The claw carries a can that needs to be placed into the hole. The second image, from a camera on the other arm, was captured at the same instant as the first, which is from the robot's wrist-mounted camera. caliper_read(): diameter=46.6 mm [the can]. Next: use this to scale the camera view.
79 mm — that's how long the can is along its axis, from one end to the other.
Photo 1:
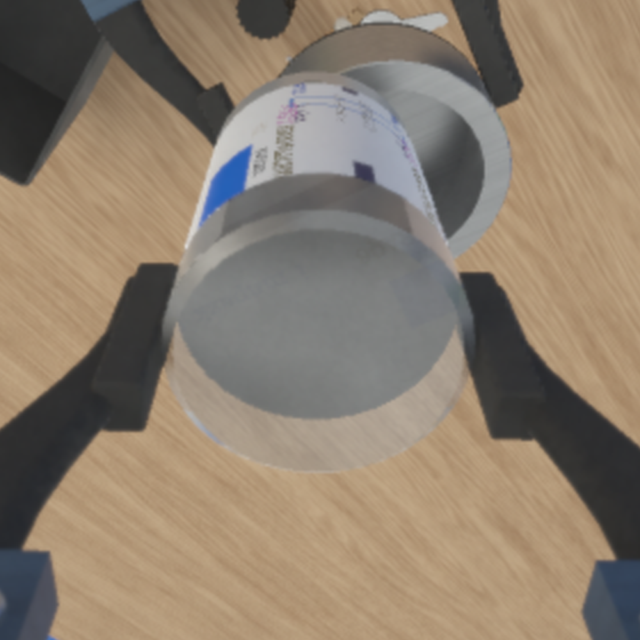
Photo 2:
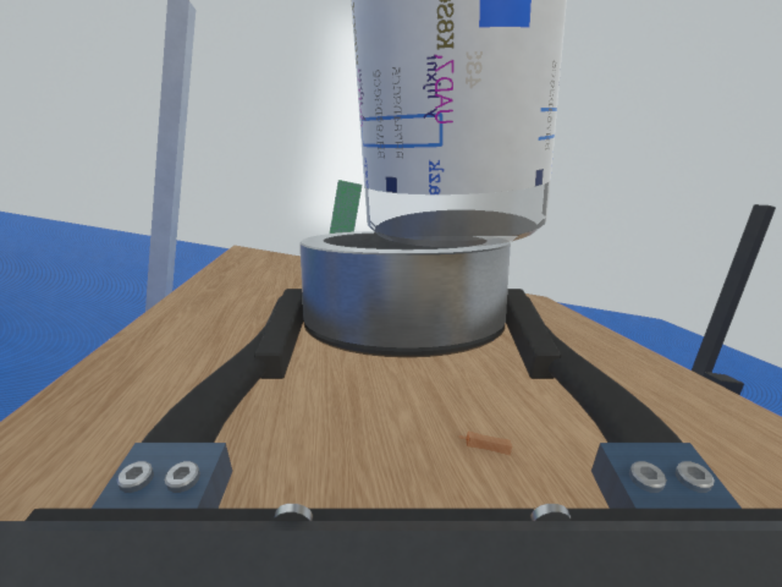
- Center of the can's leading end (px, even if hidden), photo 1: (313, 169)
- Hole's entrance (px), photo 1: (385, 182)
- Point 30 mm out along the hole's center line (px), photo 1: (399, 254)
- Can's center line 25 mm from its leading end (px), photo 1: (315, 212)
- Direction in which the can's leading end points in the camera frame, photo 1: [-0.02, -0.47, 0.88]
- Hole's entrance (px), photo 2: (404, 239)
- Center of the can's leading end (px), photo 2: (454, 225)
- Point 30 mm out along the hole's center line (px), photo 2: (405, 134)
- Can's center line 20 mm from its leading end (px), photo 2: (454, 146)
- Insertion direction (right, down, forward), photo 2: [0.00, 0.97, 0.23]
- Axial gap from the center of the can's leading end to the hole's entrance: 5 mm
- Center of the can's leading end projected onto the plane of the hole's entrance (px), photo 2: (453, 244)
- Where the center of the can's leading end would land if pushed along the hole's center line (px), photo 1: (313, 158)
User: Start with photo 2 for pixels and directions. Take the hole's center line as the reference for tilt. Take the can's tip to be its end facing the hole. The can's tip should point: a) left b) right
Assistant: a
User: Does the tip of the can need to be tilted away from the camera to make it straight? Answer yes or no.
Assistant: no
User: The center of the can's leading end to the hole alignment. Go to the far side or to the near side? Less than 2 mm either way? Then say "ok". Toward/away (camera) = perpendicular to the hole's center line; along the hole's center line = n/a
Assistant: Far side
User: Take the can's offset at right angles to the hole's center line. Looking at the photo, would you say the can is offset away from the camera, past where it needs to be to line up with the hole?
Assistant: No
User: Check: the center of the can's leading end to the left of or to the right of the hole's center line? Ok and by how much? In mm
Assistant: Right, 14 mm
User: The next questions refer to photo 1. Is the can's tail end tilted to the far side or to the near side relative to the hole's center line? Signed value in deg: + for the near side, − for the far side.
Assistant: 9
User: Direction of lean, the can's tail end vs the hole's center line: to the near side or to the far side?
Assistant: Near side
